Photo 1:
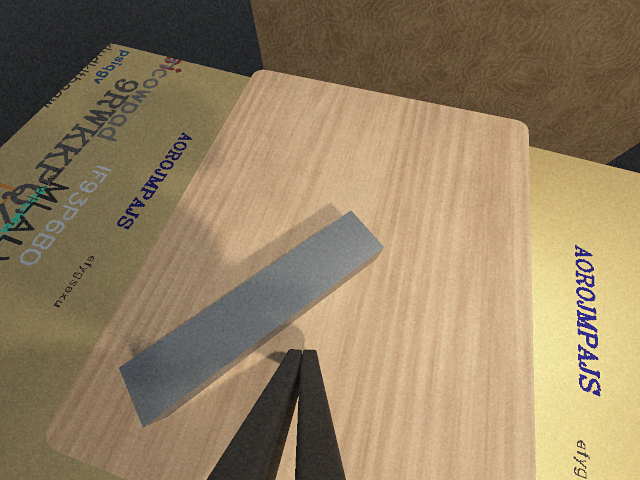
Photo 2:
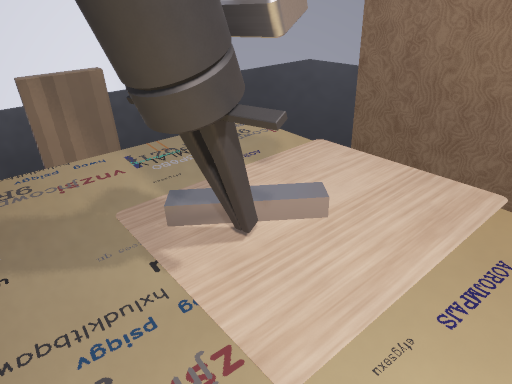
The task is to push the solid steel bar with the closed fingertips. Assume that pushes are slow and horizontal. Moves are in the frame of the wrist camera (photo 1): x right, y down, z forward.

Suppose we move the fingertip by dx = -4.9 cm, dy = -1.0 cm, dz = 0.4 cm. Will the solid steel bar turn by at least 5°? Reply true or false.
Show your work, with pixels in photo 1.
The push goes from (302, 364) to (217, 343).
In photo 1, it goes mostly left.
The center of mass is at (266, 305).
The push's line passes below the center of mass.
Pushing left, below the center of mass, turns it clockwise.
Answer: true
